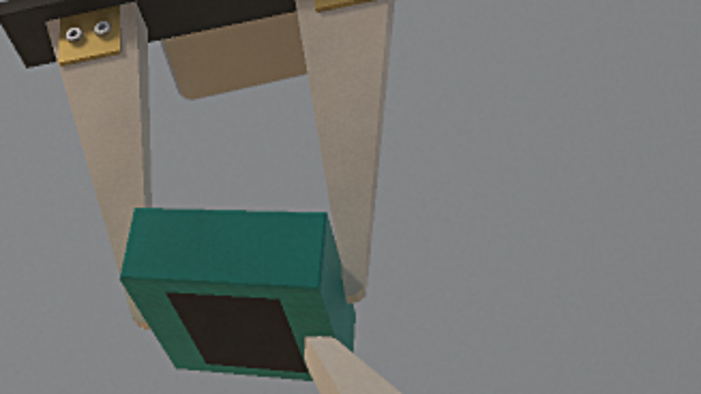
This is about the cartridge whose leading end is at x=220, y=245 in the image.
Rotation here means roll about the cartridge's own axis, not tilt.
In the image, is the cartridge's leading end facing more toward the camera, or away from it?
toward
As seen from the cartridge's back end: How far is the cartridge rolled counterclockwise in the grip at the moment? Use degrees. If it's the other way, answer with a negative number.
12
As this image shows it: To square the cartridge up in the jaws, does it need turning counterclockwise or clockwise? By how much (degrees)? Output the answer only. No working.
12° counterclockwise
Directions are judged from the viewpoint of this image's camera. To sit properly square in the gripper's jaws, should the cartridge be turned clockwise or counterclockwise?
counterclockwise
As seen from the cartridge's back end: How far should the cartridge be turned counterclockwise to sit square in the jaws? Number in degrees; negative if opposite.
-12
